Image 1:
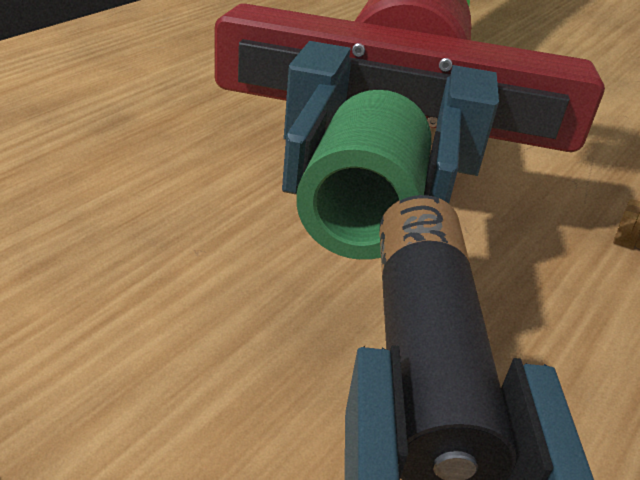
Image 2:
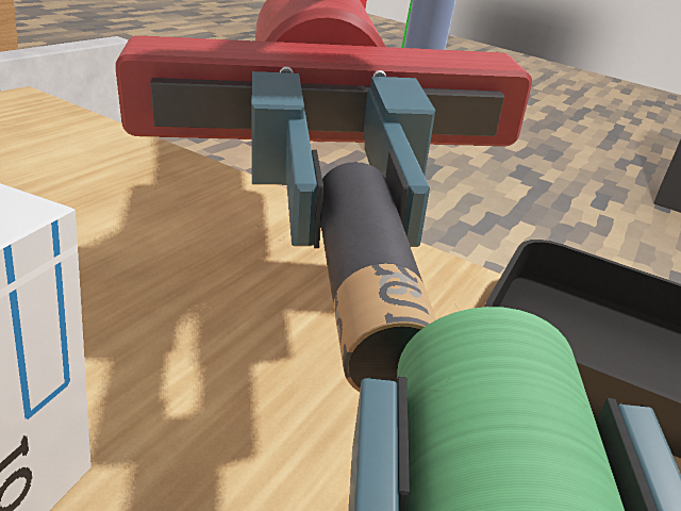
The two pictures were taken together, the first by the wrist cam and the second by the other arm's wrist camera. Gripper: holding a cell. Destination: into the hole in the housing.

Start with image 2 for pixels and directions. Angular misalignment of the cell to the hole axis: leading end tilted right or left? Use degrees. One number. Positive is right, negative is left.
10

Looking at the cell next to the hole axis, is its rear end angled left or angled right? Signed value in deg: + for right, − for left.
-10
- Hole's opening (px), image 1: (357, 207)
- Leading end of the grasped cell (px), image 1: (419, 228)
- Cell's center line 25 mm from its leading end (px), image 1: (428, 290)
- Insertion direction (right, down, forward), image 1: [0.21, -0.53, 0.82]
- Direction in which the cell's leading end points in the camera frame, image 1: [0.05, -0.58, 0.81]
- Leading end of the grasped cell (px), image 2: (395, 363)
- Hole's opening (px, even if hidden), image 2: (484, 374)
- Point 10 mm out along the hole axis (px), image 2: (478, 339)
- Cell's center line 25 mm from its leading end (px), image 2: (376, 288)
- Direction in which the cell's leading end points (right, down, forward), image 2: [0.11, 0.55, -0.83]
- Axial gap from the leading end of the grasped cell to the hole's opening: 1.8 mm
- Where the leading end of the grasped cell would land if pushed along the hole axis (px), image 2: (395, 370)
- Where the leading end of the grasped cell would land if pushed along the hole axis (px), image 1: (419, 224)

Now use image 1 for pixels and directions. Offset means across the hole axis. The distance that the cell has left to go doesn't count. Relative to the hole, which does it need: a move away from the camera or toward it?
toward

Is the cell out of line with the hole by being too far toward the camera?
No

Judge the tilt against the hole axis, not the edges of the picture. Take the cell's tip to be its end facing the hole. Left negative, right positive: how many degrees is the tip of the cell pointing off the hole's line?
-10°

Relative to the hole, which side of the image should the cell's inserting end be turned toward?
Right
